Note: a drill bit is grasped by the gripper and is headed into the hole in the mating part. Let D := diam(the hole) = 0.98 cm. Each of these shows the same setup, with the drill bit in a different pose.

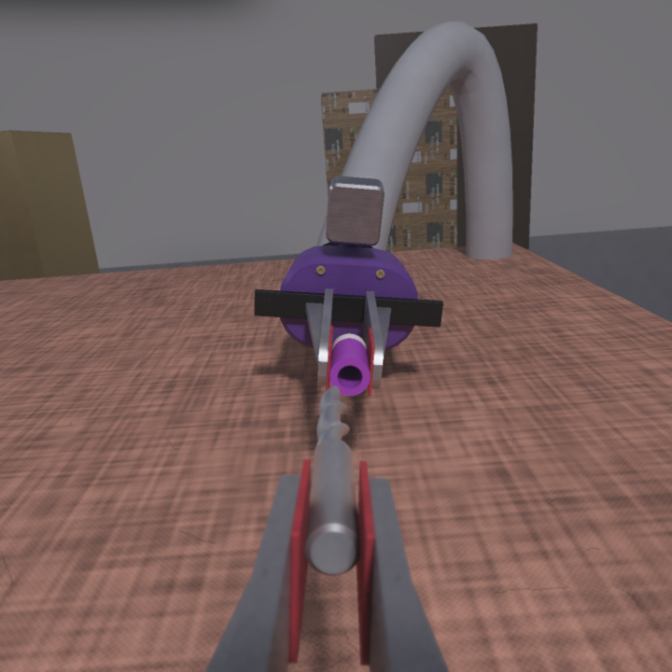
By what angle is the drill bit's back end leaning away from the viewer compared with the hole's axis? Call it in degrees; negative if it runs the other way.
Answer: -9
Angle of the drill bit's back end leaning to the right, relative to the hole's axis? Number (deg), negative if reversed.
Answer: 1
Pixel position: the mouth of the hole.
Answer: [349, 377]

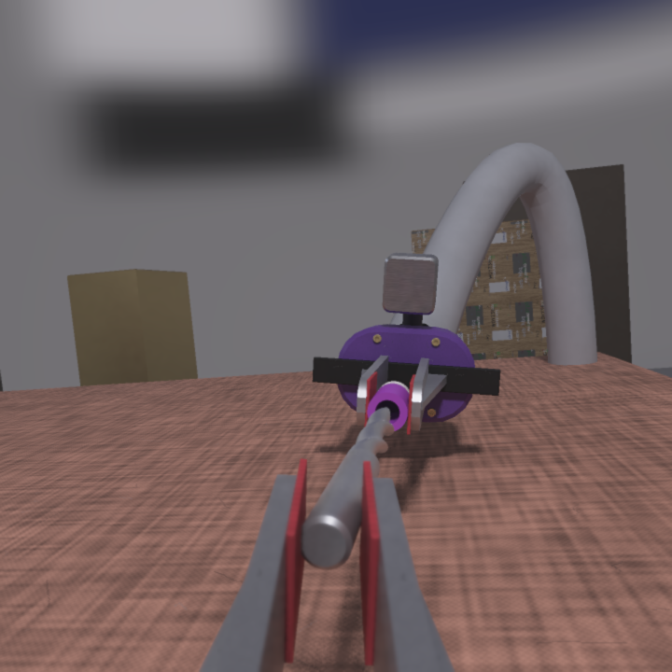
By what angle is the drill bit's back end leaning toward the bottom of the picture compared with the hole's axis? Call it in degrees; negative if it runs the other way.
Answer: 0
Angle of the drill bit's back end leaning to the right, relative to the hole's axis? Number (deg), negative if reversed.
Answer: 0
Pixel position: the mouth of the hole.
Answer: [387, 412]

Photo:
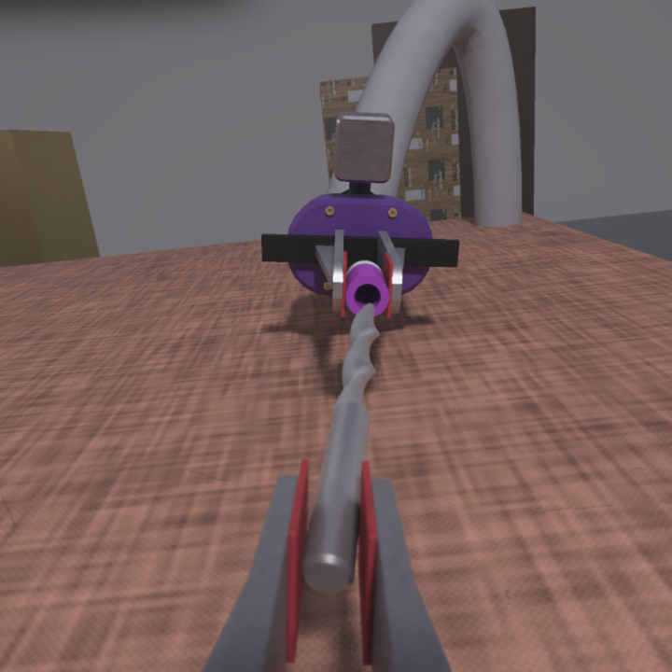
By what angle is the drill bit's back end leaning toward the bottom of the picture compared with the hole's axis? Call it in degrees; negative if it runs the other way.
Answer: 10
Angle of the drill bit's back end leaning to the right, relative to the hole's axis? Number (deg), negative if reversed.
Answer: -6
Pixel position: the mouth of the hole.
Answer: [367, 296]

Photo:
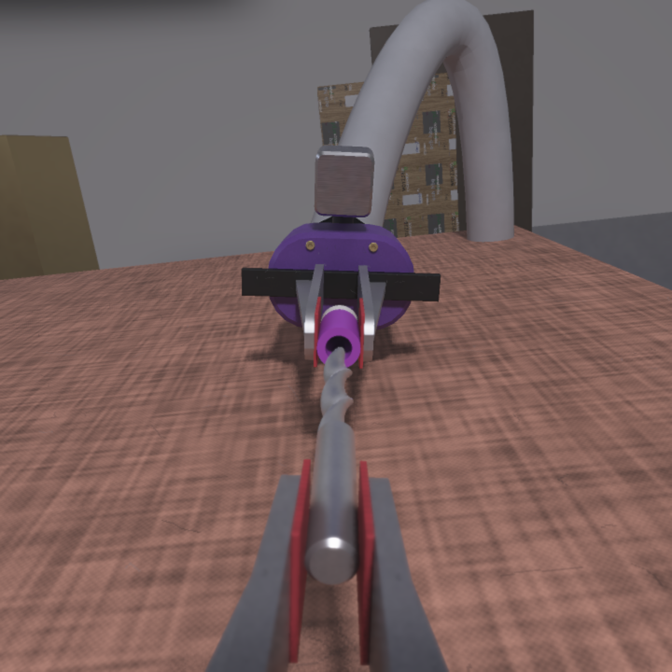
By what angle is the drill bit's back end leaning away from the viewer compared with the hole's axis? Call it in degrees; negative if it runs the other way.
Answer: 0
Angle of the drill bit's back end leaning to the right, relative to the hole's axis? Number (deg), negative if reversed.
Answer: 0
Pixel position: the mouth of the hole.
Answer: [338, 348]

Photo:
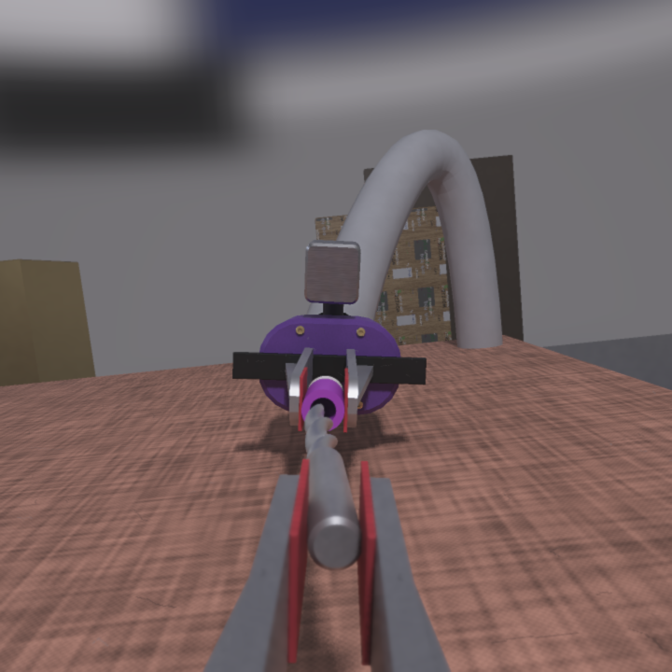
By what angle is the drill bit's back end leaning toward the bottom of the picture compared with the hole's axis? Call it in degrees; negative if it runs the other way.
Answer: -1
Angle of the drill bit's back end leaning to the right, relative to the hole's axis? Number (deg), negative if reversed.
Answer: 4
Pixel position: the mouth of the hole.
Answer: [322, 410]

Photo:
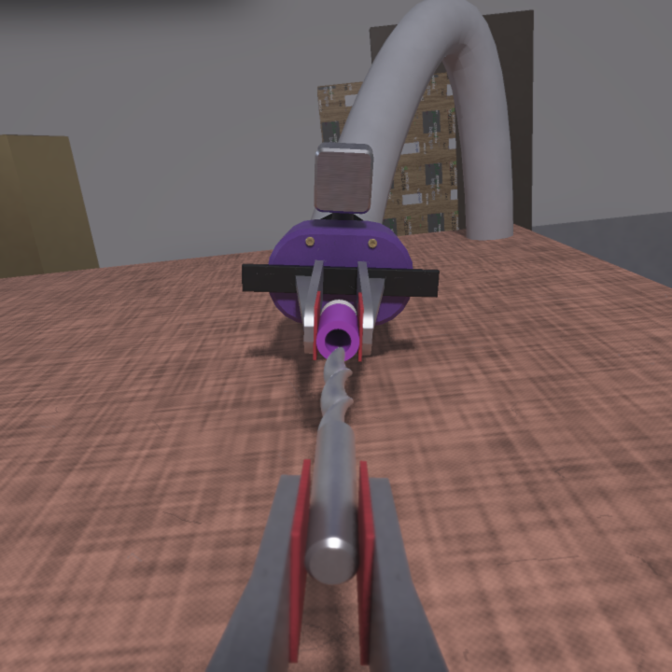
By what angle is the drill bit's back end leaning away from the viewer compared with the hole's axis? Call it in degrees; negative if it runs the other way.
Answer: 0
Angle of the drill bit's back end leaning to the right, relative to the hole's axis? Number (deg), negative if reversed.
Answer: 0
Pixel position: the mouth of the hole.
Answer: [337, 341]

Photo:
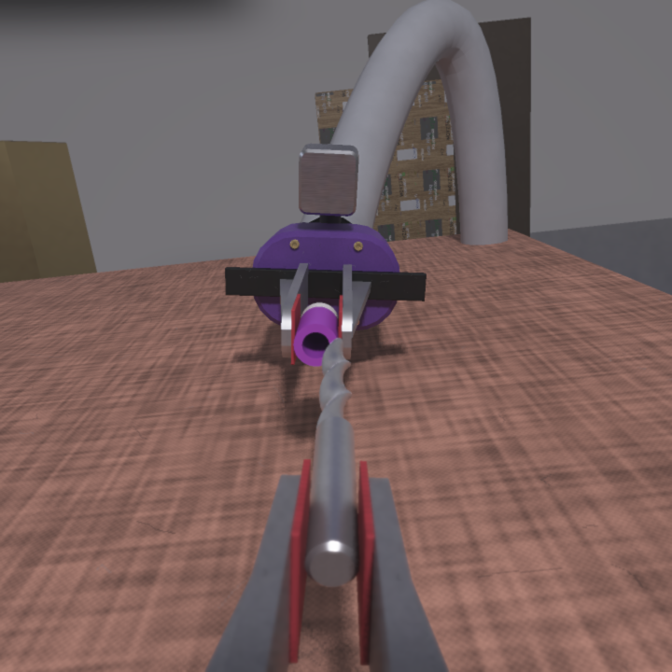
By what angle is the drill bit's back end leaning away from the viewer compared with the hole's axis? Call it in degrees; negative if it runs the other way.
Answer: 3
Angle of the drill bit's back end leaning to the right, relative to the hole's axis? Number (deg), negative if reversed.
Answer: 1
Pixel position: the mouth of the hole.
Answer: [315, 345]

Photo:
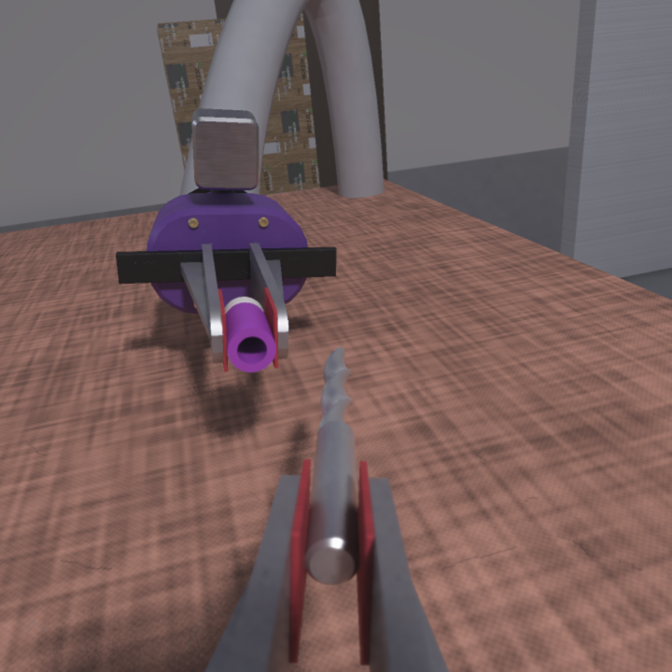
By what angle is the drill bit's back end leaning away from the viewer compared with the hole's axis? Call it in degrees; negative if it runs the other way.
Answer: -9
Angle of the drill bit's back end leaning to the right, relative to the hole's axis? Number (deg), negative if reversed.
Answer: -11
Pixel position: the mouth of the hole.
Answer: [252, 350]
